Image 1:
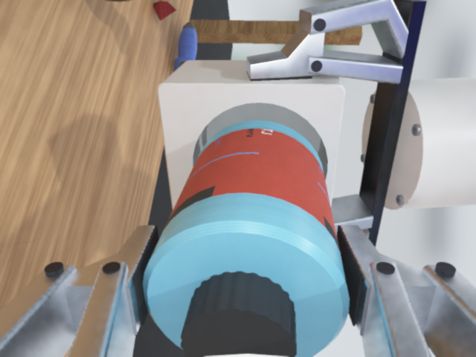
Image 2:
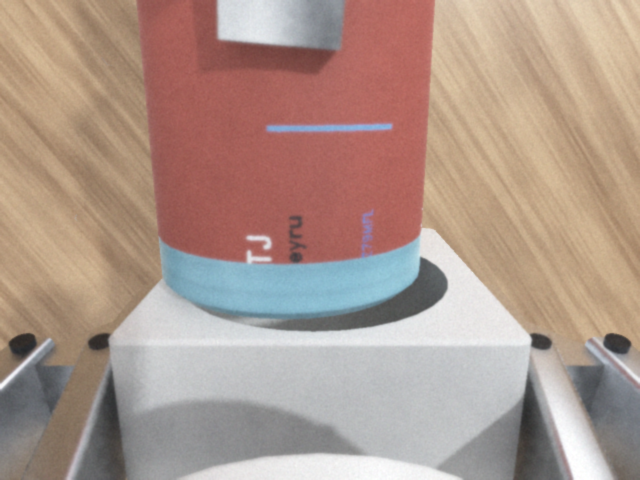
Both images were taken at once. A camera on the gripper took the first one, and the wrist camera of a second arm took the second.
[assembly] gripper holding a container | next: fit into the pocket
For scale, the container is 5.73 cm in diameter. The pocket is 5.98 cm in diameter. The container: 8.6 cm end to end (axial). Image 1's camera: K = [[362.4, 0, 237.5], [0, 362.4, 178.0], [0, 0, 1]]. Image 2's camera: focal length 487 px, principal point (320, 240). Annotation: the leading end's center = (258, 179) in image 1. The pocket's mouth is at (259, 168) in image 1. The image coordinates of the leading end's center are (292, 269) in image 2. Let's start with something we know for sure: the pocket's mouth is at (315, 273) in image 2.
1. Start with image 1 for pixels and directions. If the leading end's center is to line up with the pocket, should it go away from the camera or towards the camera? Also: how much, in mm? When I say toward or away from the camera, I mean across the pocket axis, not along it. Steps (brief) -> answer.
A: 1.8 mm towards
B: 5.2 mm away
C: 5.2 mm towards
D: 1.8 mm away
Image 1: leading end at (258, 179), pocket at (259, 168)
Image 2: leading end at (292, 269), pocket at (315, 273)
Let g be the gap along the axis, d the offset away from image 1's camera, and s the offset to the right in image 1
s ≈ 0.3 mm
In image 1 it looks 5.0 mm out along the axis: 0.46 g + 0.89 d = 5.0
In image 2 it looks 0.8 mm out along the axis: 0.94 g + 0.04 d - 0.34 s = 0.8
Solving: g = 0.7 mm, d = 5.2 mm
Final answer: C
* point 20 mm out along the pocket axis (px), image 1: (256, 191)
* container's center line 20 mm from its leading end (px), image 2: (291, 184)
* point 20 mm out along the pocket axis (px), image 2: (314, 187)
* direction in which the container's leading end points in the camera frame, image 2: [0.00, 0.96, 0.27]
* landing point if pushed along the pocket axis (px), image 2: (292, 272)
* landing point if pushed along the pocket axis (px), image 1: (258, 178)
